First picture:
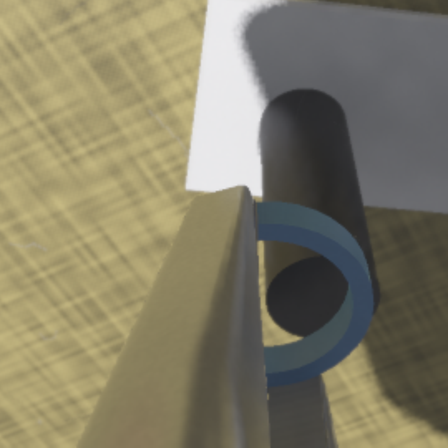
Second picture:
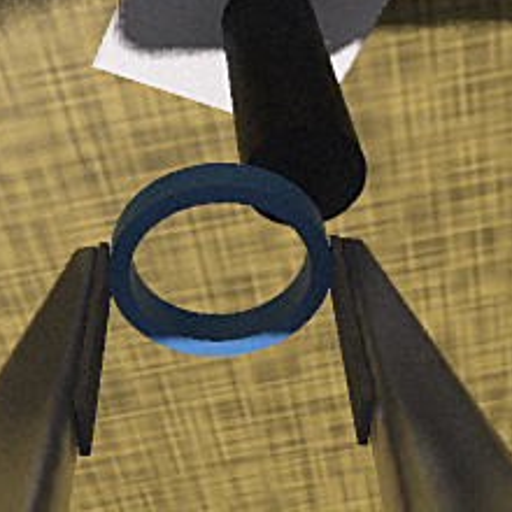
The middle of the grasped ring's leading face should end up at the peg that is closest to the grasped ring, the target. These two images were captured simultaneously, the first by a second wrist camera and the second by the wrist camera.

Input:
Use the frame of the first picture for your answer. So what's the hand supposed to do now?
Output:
Swing the grasped ring's rear end 2.1° to the far side, pivoting on its leading end. Shift the grasped ring 9.3 mm right and 12.2 mm to the far side. Then push it straight on.

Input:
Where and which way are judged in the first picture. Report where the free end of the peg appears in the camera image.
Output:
(323, 299)

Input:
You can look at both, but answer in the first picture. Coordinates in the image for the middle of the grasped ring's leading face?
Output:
(264, 284)

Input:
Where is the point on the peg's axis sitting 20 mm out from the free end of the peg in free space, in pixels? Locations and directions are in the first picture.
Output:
(334, 404)

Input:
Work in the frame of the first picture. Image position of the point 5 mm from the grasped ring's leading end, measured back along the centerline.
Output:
(265, 308)

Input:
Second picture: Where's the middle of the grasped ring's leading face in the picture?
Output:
(219, 249)

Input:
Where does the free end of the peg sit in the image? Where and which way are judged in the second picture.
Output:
(305, 177)

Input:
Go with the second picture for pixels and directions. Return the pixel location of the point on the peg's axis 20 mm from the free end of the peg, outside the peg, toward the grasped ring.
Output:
(328, 274)

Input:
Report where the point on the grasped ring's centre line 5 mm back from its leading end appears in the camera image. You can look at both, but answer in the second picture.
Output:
(220, 274)

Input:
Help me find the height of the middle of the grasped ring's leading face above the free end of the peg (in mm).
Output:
7.5 mm

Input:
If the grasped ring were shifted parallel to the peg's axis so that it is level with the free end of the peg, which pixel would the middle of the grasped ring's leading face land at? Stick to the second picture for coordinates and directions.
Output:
(216, 214)

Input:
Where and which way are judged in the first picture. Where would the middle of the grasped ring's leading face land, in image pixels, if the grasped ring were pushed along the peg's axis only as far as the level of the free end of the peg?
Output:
(263, 249)

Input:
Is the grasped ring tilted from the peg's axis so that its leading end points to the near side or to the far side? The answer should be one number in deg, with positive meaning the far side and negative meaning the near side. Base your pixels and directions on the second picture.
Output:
1.0
